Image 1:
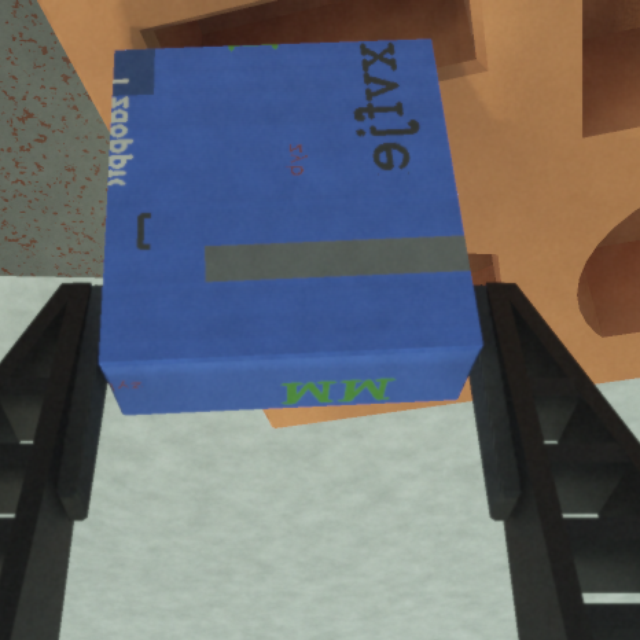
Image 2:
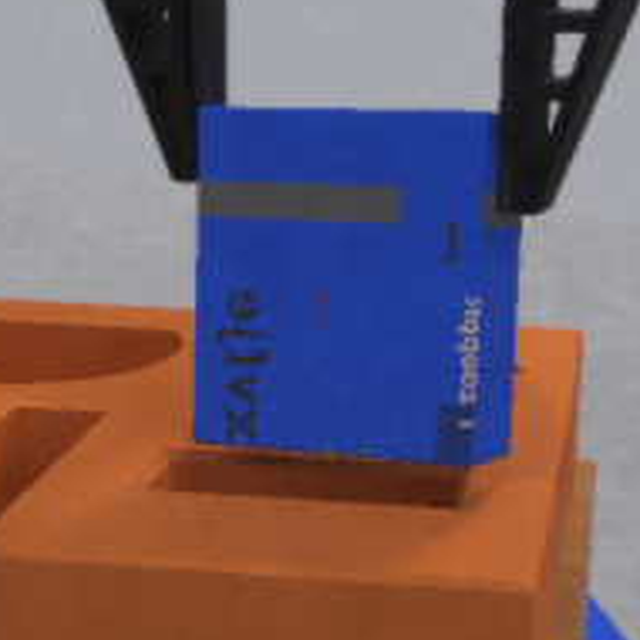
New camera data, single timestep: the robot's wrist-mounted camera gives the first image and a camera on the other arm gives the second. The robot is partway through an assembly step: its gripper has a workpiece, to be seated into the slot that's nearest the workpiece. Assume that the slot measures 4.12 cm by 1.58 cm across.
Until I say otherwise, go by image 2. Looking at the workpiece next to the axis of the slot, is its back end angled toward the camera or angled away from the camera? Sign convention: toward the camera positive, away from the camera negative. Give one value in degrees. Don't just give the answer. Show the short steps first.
If it were straight, the workpiece would be seen about 73° from end-on
It's seen about 83° from end-on
Its back end leans 83 - 73 = 10° away from the camera, so its leading end points toward the camera
=> -10
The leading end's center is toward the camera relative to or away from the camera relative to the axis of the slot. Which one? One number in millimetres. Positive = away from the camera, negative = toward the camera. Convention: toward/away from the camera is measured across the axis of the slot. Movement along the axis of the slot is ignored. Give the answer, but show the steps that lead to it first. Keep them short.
Image 2: leading end at (350, 450), slot at (304, 477)
Image 1: leading end at (274, 82), slot at (317, 51)
Let g be the gap along the axis, d the offset away from image 2's camera, and s the offset to the right in image 2
s ≈ 6.2 mm
In image 2 it looks 3.7 mm out along the axis: 0.95 g + 0.31 d = 3.7
In image 1 it looks 3.8 mm out along the axis: 0.58 g + 0.76 d + 0.3 s = 3.8
Solving: g = 4.1 mm, d = -0.6 mm
=> -0.6
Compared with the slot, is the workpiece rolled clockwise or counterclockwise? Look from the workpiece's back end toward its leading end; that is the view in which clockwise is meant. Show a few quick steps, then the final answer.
Across its leading end, its midline runs from (218, 438) to (491, 462)
Matched to the slot, that would run from (204, 441) to (499, 458)
So it's rolled about 15° clockwise
=> clockwise
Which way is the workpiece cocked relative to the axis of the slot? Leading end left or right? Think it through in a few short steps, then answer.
Leading end at (350, 450)
30 mm back along its center line: (358, 222)
If it were straight, that would be at (353, 225)
The difference has a component of 6.5 px right
At about 7.73 px/mm, that's 6.5 / 7.73 = 0.8 mm
Its back end leans asin(0.8 / 30) = 2° that way, so its leading end points left
=> left
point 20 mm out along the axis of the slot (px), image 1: (320, 151)
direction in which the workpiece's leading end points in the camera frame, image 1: [-0.05, -0.89, 0.45]
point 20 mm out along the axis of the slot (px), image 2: (304, 331)
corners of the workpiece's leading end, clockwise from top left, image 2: (192, 442), (242, 433), (510, 457), (471, 468)
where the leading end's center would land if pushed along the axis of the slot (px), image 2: (350, 479)
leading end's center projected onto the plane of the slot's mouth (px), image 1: (274, 64)
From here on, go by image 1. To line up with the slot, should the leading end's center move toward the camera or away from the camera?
toward
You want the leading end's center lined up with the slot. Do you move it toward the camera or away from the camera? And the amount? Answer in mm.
2.0 mm toward
